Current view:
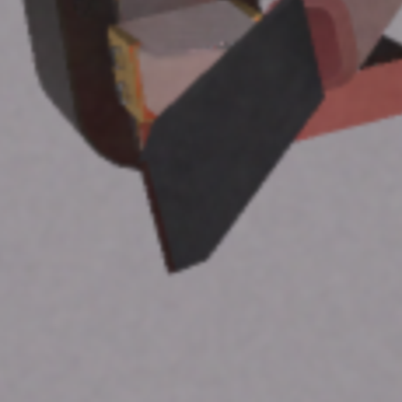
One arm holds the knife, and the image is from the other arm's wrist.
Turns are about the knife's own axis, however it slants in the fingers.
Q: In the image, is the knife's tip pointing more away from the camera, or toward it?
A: toward
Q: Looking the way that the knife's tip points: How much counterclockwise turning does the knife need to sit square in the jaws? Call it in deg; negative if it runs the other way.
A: 8
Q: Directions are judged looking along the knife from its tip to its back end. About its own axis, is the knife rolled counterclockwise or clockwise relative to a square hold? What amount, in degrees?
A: counterclockwise, 8°
